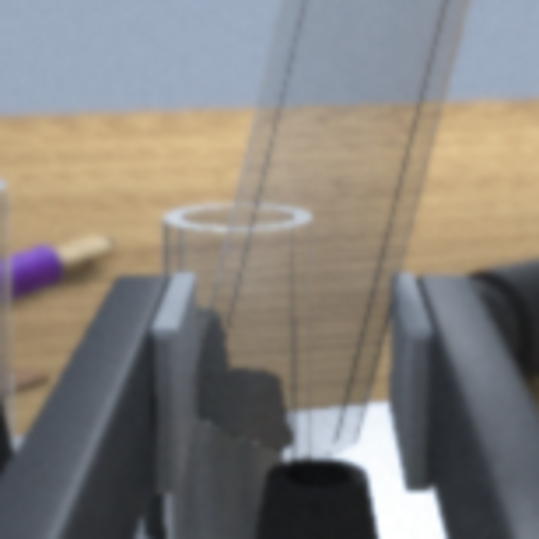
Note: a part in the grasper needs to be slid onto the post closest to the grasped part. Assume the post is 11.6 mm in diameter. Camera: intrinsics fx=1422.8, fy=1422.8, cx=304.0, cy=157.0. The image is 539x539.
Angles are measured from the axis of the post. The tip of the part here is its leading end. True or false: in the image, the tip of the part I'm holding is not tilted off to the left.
False
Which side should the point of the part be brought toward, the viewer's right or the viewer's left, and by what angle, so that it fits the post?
The viewer's right, 13°
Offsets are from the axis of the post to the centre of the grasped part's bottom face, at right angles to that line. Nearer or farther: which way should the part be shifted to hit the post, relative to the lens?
Nearer
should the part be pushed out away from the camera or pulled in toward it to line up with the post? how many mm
pulled in toward the camera, 3.6 mm
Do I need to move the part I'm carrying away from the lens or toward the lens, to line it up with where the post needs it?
I need to move it toward the lens.
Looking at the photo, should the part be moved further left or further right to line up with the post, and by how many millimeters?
Further right, 3.9 mm
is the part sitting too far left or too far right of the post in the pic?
too far left
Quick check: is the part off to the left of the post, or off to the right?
It's off to the left.
